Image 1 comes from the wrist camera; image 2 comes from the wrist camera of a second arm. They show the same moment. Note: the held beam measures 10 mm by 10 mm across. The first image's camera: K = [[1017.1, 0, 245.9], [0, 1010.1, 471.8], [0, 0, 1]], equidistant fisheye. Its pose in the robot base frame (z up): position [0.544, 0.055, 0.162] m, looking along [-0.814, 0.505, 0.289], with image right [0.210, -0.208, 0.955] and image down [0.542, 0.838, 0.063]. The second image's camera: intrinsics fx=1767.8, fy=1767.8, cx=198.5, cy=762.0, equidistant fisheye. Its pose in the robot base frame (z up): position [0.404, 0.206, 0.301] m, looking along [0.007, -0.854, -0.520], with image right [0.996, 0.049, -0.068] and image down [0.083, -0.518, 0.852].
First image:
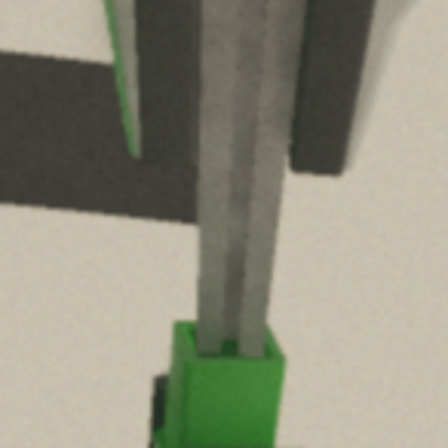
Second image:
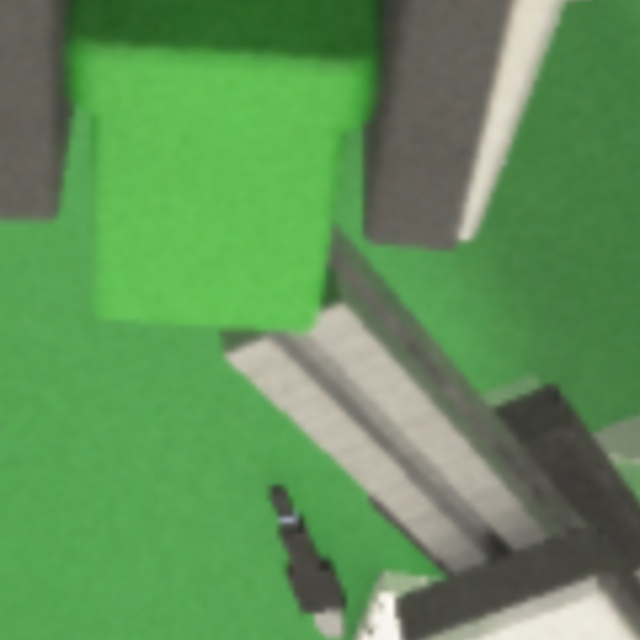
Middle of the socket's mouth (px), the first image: (228, 340)
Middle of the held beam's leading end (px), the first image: (231, 327)
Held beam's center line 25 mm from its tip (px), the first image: (238, 223)
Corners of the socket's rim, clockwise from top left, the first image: (189, 325), (255, 326), (270, 356), (199, 355)
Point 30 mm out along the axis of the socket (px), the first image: (248, 158)
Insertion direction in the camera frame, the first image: [-0.10, 0.84, 0.53]
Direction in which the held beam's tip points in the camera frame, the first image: [-0.05, 0.42, 0.90]
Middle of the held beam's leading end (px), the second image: (271, 277)
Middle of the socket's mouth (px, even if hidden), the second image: (209, 241)
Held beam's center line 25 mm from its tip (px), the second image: (403, 417)
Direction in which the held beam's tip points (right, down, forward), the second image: [-0.49, -0.26, -0.83]
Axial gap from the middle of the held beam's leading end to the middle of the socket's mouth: 4.6 mm
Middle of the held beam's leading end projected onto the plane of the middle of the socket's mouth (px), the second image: (275, 237)
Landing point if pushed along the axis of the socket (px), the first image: (228, 353)

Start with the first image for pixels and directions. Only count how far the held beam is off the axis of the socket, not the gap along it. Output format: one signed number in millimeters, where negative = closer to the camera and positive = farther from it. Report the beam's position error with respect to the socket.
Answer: -4.9

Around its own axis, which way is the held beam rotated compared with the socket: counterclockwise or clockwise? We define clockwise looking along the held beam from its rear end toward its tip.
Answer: Clockwise

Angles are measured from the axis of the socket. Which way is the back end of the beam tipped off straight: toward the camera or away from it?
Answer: The back end is tipped toward the camera.

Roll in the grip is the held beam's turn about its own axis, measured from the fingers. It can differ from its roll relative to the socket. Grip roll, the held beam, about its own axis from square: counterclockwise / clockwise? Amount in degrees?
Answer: 0°

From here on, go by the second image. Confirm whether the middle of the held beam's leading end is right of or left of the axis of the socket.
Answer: Right

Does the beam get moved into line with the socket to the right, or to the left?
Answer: left
